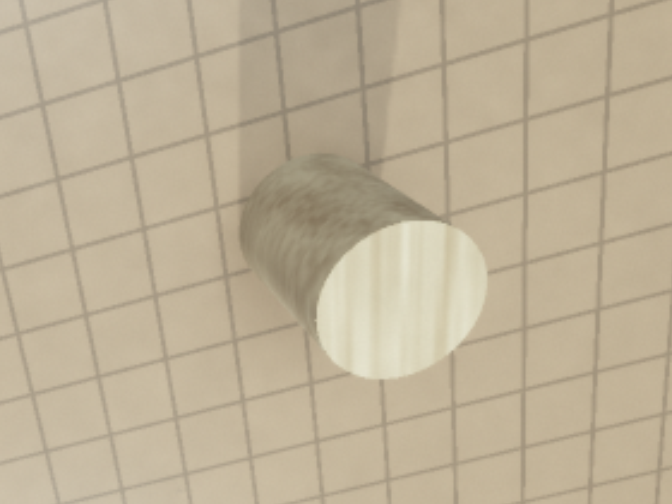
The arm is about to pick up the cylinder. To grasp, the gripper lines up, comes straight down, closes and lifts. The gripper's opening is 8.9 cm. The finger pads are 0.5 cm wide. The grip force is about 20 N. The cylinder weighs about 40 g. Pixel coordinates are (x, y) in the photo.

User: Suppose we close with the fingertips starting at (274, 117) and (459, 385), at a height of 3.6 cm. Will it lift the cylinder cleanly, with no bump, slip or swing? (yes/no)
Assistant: yes
